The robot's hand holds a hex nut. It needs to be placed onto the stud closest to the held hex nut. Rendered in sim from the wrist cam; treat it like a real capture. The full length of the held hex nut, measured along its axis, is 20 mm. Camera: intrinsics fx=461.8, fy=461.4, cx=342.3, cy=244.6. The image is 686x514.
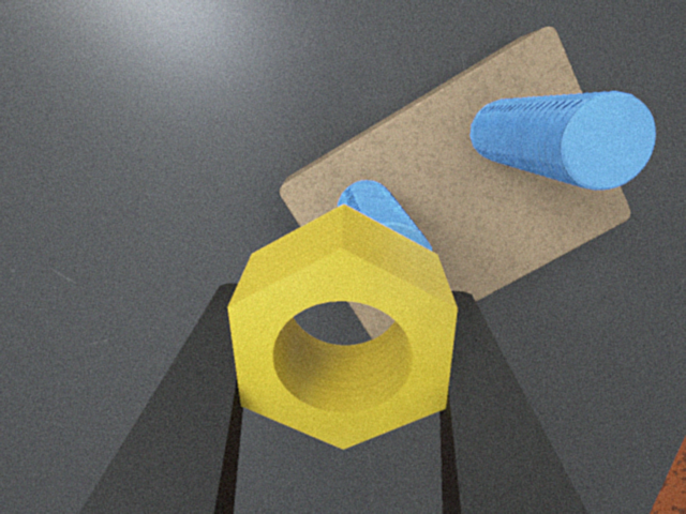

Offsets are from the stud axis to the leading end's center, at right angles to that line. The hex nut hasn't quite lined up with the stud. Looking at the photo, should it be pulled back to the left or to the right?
It should be pulled back to the right.
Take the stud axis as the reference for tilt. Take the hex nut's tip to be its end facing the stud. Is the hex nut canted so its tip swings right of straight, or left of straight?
Right
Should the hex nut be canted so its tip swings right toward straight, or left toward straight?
Left
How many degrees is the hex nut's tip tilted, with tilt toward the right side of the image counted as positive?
5.2°
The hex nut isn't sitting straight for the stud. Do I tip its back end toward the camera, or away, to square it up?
Toward
